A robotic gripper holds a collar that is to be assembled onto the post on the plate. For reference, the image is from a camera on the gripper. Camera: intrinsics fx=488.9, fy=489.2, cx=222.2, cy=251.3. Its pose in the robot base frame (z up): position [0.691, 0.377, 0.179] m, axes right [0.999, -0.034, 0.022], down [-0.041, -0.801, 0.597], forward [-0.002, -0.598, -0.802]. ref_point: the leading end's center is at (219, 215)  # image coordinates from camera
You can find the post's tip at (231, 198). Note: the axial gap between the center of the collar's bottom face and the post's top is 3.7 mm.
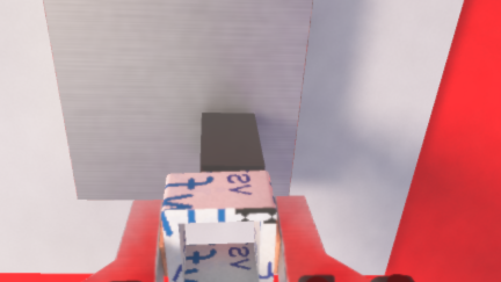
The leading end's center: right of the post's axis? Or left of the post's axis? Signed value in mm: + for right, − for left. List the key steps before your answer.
Leading end at (219, 215), post at (231, 198)
Gap along the axis ≈ 3.7 mm
Pushed straight on, it lands at (218, 207)
Its miss has a component of 13.3 px left
Scale that way ≈ 4.05 px/mm
Offset = 13.3 / 4.05 = 3.3 mm
Answer: -3.3

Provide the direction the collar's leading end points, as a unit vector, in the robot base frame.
[0.00, 0.00, -1.00]

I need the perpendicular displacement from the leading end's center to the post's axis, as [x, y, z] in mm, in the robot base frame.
[3.2, 2.4, 0.0]

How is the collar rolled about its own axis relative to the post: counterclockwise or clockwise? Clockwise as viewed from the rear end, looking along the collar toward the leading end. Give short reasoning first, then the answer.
Across its leading end, its midline runs from (170, 216) to (267, 213)
Matched to the post, that would run from (170, 214) to (267, 215)
So it's rolled about 3° counterclockwise
Answer: Counterclockwise

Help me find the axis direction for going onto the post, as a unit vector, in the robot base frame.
[0.00, 0.00, -1.00]

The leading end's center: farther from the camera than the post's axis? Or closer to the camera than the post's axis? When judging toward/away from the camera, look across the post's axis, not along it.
Farther

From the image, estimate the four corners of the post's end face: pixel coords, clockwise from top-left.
(208, 176), (257, 177), (253, 218), (207, 218)

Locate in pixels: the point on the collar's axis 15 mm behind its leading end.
(220, 252)

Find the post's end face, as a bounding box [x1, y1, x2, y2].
[207, 176, 257, 218]

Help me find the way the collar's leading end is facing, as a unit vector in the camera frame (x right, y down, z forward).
[-0.02, -0.60, 0.80]

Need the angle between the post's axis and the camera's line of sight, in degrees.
31°
